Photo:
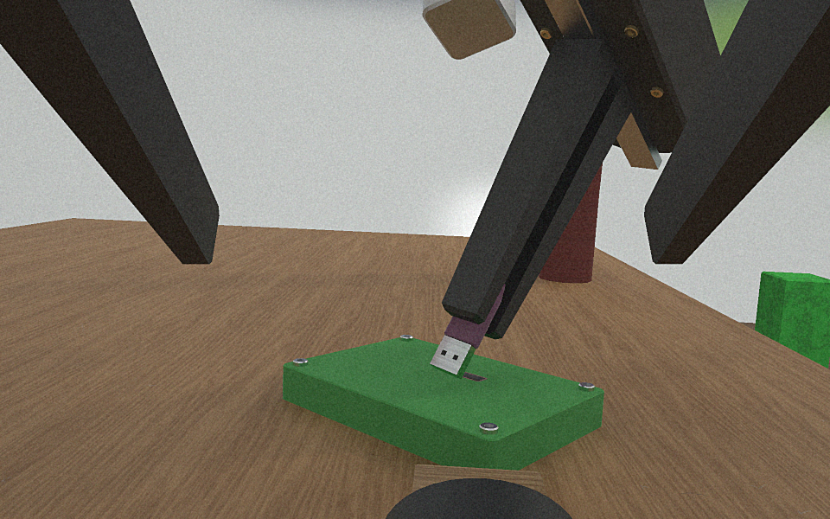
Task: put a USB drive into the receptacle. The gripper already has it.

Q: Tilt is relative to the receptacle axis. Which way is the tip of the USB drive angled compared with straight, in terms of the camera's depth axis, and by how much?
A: Toward the camera, 25°
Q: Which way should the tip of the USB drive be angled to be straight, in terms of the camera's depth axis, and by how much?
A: Away from the camera, 25°
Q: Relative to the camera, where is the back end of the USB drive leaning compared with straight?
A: Away from the camera
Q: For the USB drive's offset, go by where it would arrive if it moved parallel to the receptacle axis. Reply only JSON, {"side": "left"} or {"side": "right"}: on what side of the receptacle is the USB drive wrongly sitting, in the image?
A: {"side": "left"}
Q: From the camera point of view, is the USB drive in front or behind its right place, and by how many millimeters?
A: In front, 18.8 mm
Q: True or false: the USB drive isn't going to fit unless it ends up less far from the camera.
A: False
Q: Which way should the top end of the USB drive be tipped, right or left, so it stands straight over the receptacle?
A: It should be tipped left.
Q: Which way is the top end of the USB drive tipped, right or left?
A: It's tipped right.
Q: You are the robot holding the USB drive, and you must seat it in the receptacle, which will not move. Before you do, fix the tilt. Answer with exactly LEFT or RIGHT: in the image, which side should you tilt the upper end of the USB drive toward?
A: LEFT
